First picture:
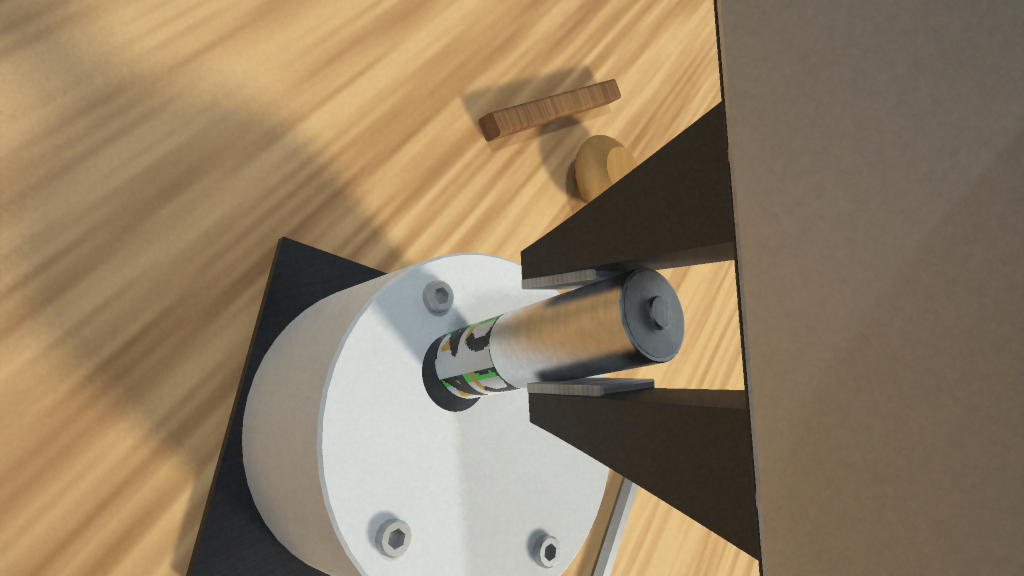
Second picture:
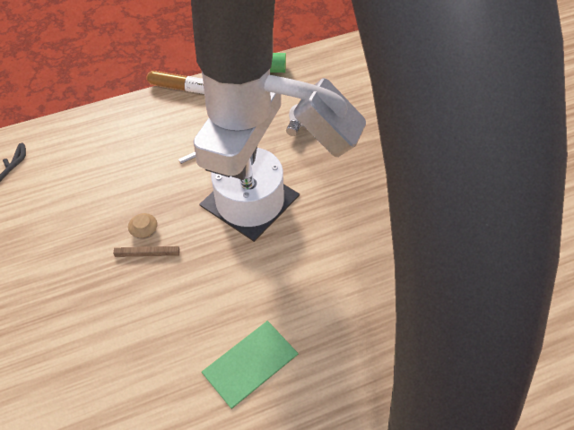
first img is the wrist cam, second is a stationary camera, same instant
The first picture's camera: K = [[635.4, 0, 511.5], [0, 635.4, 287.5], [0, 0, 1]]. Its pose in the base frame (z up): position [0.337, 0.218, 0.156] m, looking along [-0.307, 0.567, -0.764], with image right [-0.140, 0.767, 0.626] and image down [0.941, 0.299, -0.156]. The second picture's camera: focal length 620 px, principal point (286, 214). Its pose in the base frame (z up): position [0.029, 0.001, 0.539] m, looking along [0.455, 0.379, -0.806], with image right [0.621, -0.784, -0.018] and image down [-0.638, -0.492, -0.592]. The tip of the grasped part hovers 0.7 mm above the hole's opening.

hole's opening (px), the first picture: (455, 371)
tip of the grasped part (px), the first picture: (464, 363)
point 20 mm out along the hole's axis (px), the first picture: (518, 365)
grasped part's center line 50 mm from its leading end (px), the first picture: (655, 313)
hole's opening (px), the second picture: (249, 183)
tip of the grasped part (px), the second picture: (247, 183)
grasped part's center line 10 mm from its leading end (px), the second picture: (246, 178)
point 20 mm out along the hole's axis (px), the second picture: (247, 170)
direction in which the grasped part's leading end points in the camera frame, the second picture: [0.04, 0.53, 0.85]
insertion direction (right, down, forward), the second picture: [0.02, 0.59, 0.81]
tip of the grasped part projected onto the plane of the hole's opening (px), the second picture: (247, 184)
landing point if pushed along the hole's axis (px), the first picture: (462, 364)

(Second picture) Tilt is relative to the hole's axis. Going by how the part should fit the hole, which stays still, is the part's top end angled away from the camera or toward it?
The top end is angled 4 degrees toward the camera.

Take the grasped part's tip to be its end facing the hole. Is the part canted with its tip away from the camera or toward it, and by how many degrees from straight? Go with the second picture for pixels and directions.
Tip away from the camera, 4°
